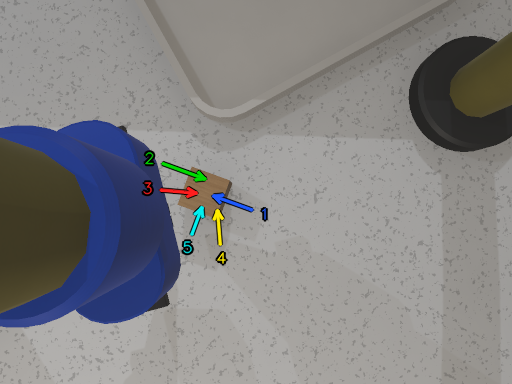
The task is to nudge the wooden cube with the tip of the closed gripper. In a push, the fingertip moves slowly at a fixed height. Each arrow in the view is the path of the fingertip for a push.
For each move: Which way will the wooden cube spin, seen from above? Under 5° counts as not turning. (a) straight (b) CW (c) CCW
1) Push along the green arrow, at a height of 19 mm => b
